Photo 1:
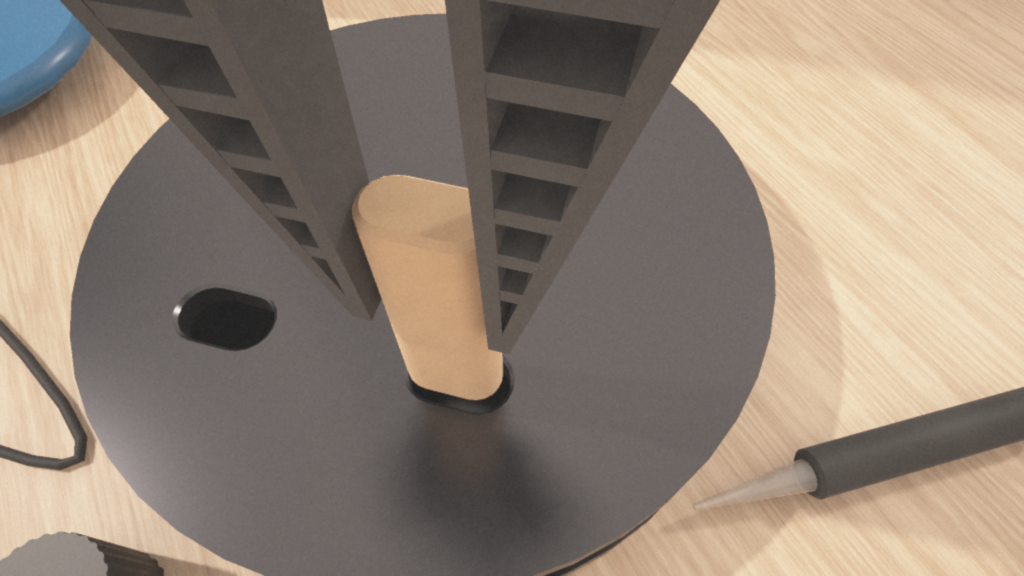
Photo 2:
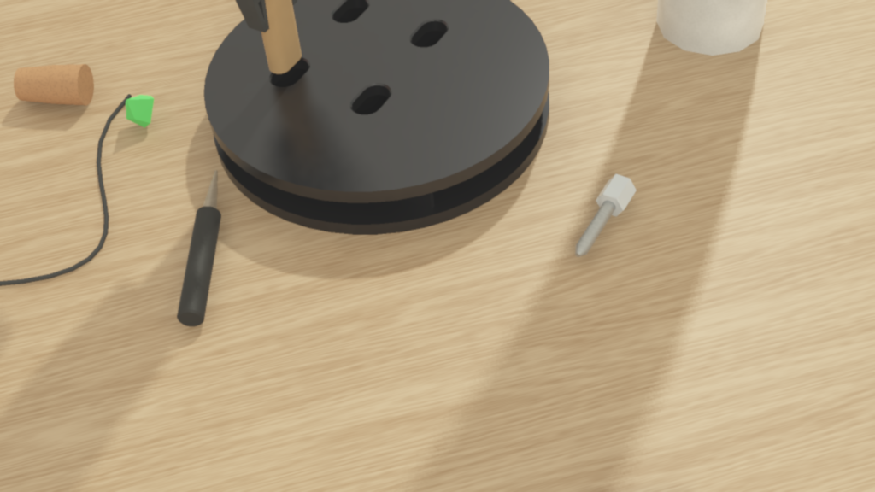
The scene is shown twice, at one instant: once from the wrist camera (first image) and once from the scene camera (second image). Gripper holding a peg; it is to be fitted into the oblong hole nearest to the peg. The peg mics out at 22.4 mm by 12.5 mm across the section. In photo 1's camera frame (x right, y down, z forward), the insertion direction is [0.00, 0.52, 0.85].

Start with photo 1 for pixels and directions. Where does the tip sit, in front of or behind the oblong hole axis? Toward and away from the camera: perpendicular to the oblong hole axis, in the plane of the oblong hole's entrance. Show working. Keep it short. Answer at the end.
Photo 1: tip at x=455, y=371, oblong hole at x=459, y=375
Photo 2: tip at x=285, y=62, oblong hole at x=289, y=71
Let g be the gap along the axis, d the offset away from photo 1's camera, and s the offset to the right in photo 1
s ≈ -0.6 mm
In photo 1 it looks 1.1 mm out along the axis: 0.4 g + 0.92 d = 1.1
In photo 2 it looks 5.2 mm out along the axis: 0.79 g - 0.15 d - 0.6 s = 5.2
Solving: g = 5.9 mm, d = -1.4 mm
Answer: In front
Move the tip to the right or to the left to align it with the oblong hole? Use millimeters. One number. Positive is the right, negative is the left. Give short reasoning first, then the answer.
Tip at x=455, y=371, oblong hole at x=459, y=375
Gap along the axis ≈ 5.8 mm
Pushed straight in, it lands at x=457, y=380
Its miss has a component of 2.7 px to the left
Scale that way ≈ 4.15 px/mm
Offset = 2.7 / 4.15 = 0.7 mm
Answer: 0.7
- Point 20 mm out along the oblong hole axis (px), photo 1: x=452, y=337
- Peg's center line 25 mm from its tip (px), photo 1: x=445, y=320
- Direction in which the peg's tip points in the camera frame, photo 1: [0.00, 0.52, 0.85]
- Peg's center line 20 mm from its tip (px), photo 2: x=279, y=33
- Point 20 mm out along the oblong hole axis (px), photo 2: x=284, y=43
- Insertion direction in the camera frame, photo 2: [0.06, 0.67, 0.74]
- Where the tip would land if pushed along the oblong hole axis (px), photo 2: x=287, y=71
